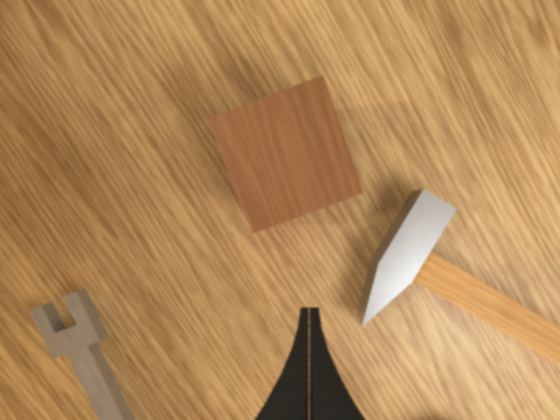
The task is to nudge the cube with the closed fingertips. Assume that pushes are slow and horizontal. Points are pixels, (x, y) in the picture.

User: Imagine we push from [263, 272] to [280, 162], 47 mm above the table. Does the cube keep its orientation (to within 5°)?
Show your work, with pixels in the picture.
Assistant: In the picture, it goes mostly up.
The center of mass is at [290, 164].
The push's line passes left of the center of mass.
Pushing up, left of the center of mass, turns it clockwise.
Answer: No.
